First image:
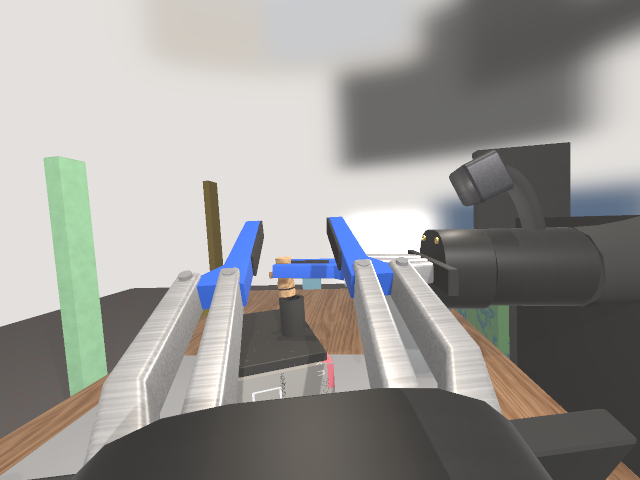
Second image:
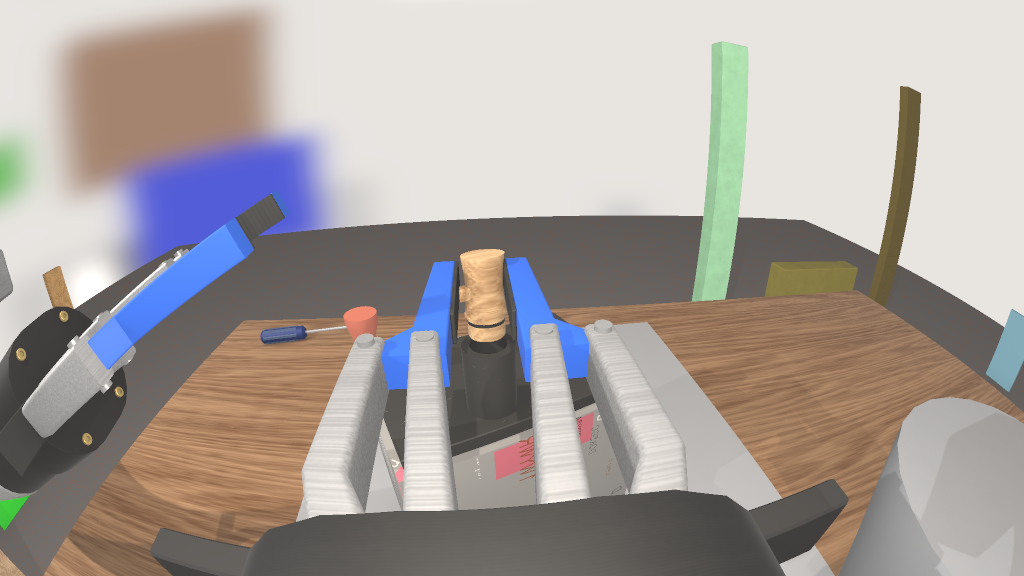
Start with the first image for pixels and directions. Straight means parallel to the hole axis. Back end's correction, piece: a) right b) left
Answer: a

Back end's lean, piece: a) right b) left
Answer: b

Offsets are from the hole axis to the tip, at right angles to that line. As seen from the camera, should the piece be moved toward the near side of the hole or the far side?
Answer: near

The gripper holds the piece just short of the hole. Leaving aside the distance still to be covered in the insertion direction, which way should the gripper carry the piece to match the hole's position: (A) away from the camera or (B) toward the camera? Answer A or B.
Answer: B

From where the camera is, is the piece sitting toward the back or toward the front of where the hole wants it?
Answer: back

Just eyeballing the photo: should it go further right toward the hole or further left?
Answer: It should go further right.
